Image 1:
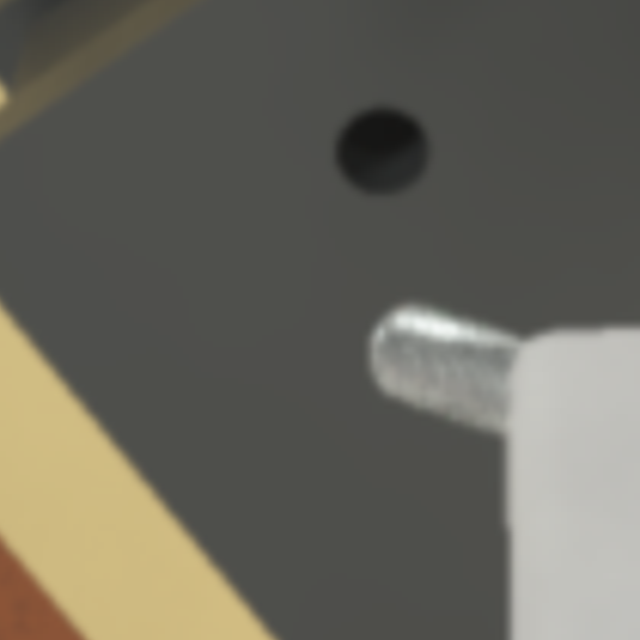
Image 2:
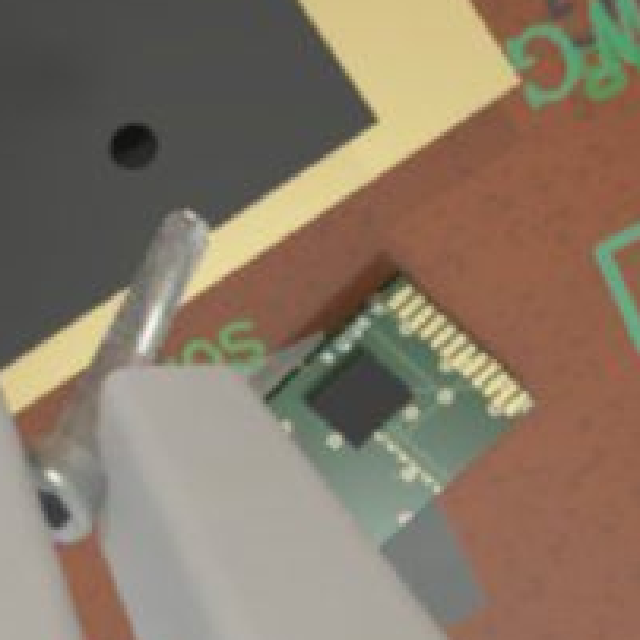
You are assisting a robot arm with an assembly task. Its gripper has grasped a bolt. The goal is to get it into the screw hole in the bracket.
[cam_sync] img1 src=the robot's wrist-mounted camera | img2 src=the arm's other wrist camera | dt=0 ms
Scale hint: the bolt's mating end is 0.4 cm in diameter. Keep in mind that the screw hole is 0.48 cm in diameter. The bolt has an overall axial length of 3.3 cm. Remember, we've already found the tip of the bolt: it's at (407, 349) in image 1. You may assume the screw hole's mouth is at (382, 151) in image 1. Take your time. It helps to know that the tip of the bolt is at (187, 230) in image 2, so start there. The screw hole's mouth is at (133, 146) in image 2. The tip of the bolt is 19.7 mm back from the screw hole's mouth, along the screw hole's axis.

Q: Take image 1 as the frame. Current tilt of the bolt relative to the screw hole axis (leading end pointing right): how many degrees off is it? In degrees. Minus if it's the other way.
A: -32
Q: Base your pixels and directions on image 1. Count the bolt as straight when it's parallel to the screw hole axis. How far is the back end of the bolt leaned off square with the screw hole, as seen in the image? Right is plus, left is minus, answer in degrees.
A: 32°
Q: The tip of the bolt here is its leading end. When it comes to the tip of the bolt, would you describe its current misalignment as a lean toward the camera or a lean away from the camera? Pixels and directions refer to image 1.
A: Away
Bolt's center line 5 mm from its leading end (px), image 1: (471, 373)
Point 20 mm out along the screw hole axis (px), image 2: (194, 231)
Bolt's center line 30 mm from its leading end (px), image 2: (61, 478)
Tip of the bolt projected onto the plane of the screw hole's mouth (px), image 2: (128, 147)
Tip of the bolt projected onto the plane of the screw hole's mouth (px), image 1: (391, 150)
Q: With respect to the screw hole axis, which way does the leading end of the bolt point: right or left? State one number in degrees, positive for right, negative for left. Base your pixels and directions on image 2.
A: 31
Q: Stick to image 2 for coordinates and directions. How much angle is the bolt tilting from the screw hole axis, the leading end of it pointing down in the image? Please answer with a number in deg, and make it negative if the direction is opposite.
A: -14
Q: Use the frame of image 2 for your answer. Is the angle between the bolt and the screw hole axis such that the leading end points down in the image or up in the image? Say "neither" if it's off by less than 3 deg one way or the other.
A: Up
